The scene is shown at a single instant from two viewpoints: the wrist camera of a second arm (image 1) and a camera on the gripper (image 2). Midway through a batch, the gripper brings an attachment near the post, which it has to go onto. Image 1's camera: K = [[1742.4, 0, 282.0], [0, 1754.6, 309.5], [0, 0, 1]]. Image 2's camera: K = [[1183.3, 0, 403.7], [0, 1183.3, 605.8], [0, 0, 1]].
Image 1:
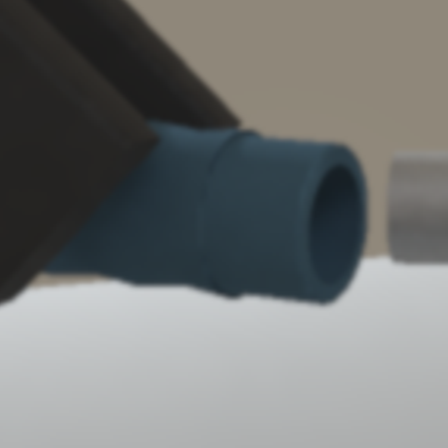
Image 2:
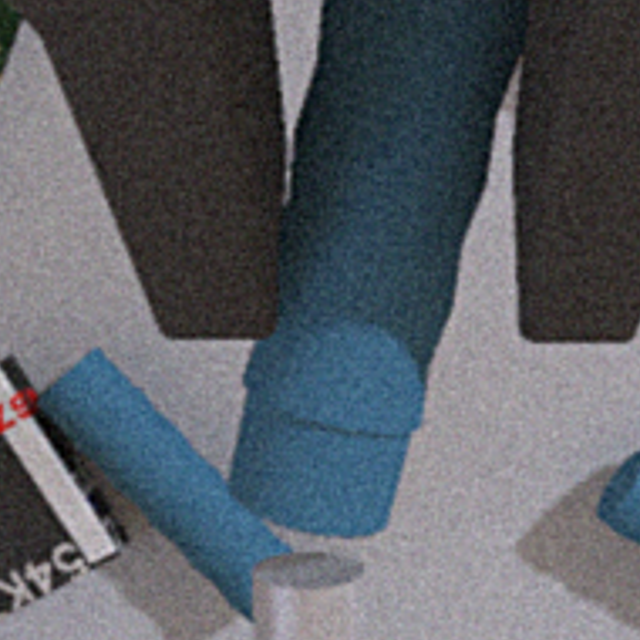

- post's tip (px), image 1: (396, 207)
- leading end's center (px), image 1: (335, 224)
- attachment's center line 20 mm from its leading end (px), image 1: (148, 204)
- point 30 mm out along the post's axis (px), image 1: (81, 201)
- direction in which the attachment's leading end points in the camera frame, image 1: [0.88, 0.12, -0.45]
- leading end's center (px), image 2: (307, 504)
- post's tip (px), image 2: (308, 569)
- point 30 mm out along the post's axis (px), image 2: (300, 217)
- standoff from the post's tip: 5.6 mm
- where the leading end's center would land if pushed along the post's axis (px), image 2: (309, 563)
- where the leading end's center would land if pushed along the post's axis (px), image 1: (396, 226)
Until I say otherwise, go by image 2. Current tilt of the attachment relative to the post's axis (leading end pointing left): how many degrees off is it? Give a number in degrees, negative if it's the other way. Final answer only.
14
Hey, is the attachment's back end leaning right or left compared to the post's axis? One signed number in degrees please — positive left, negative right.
-14
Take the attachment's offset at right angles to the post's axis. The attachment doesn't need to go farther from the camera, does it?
No, it doesn't.
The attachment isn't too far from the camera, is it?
Yes, it is.
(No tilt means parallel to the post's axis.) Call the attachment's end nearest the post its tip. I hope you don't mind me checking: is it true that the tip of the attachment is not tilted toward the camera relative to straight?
Yes
